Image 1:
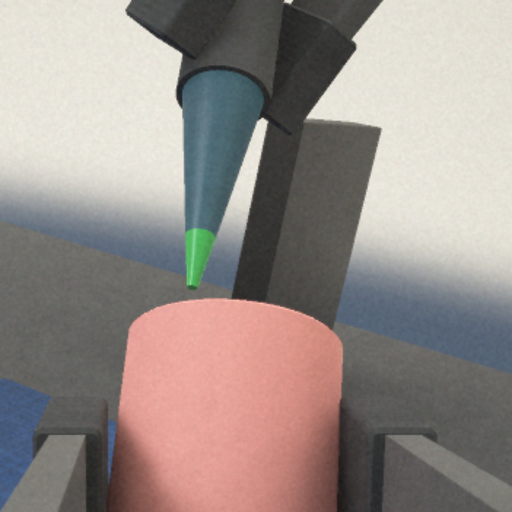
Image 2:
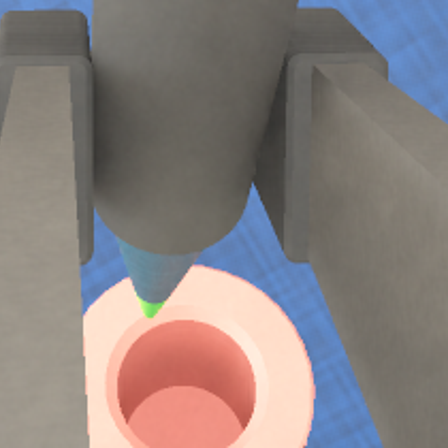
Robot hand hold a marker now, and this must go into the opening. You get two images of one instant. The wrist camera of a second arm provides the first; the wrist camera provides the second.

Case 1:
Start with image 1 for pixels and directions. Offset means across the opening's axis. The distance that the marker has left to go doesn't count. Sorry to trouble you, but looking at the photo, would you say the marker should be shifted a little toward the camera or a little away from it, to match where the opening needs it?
toward
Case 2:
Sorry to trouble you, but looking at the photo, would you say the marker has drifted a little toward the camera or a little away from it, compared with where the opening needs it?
away
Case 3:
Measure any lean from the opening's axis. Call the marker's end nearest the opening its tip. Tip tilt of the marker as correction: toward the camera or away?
As correction, the tip should be tilted 3° away from the camera.
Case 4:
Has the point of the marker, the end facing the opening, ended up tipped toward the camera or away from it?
Toward the camera
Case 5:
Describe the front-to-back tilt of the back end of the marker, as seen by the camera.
Leaning away from the camera
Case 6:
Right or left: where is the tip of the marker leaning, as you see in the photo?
left
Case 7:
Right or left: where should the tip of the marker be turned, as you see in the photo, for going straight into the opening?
right
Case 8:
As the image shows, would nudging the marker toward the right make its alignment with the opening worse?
No
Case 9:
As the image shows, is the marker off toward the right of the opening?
No
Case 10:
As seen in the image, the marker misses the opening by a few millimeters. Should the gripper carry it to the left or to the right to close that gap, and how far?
To the right, 6.5 mm
